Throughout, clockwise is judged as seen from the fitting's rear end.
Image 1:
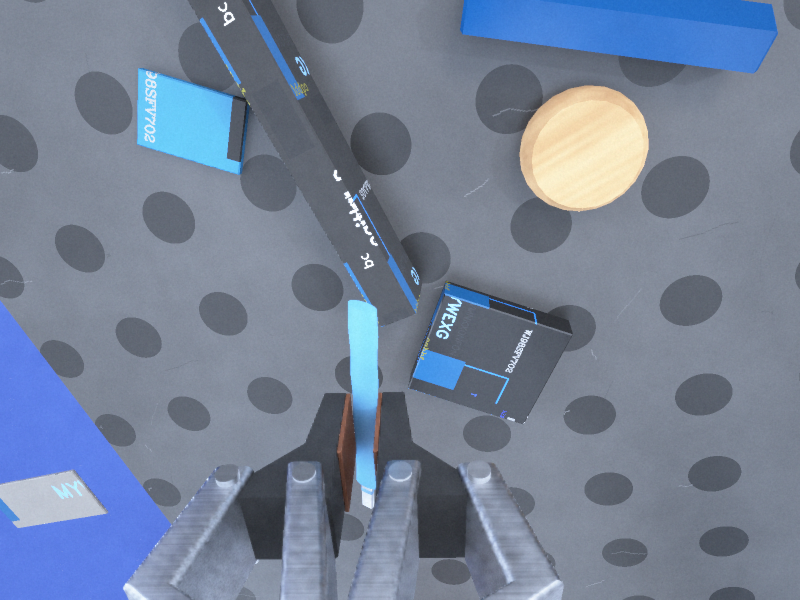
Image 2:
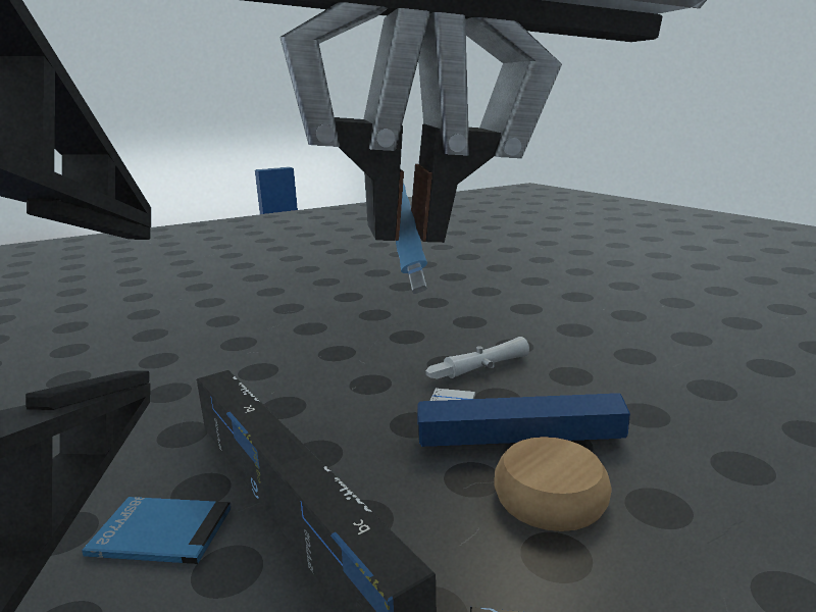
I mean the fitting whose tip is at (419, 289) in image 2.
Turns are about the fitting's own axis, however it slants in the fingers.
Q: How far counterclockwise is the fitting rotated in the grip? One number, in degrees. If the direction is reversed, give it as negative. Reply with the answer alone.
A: -25.8

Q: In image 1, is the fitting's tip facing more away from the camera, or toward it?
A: Away

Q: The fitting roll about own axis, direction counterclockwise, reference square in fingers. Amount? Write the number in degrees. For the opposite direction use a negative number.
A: -25.8
